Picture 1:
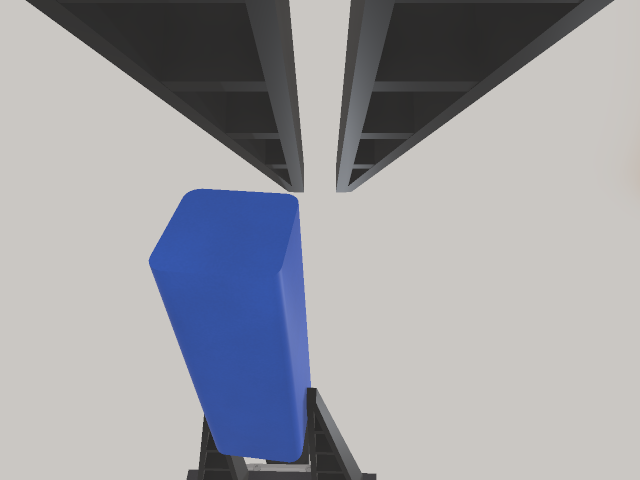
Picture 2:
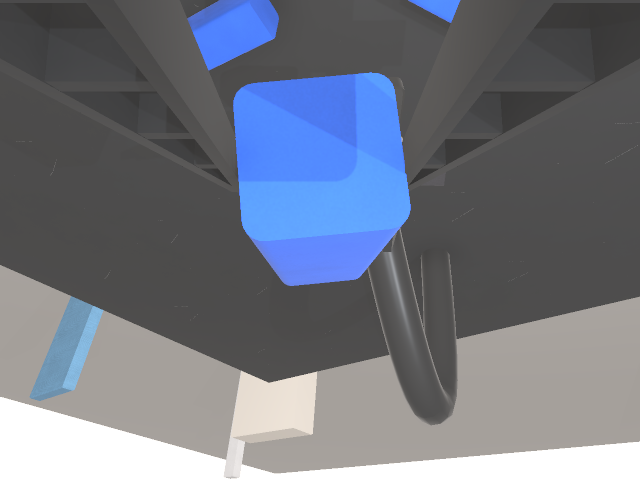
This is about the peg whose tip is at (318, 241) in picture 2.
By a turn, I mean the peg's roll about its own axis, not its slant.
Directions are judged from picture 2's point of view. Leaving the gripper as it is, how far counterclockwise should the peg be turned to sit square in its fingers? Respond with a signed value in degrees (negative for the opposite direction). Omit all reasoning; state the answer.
-6

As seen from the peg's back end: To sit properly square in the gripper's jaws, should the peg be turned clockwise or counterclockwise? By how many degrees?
6° clockwise

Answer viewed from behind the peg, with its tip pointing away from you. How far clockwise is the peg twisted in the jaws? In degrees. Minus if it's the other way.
-6

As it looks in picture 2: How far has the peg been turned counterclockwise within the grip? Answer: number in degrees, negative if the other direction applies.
6
